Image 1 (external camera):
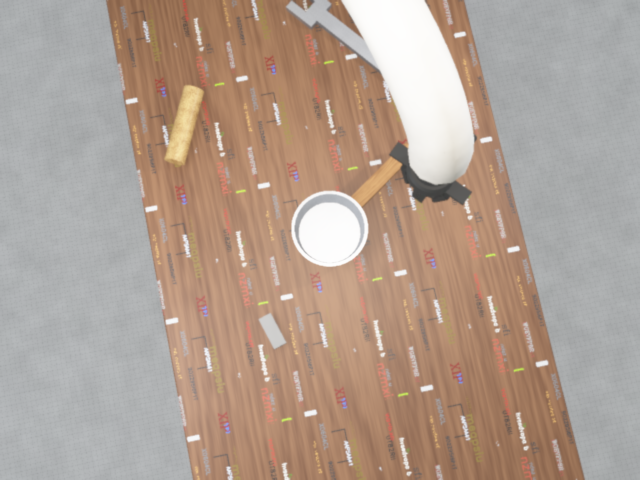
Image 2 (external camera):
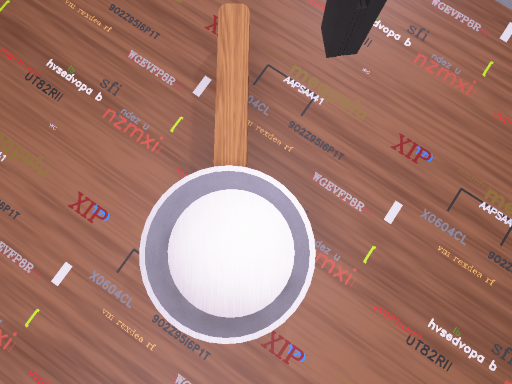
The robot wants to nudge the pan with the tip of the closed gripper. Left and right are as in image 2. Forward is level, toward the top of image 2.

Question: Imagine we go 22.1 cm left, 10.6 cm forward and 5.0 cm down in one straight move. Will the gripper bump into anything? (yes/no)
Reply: no
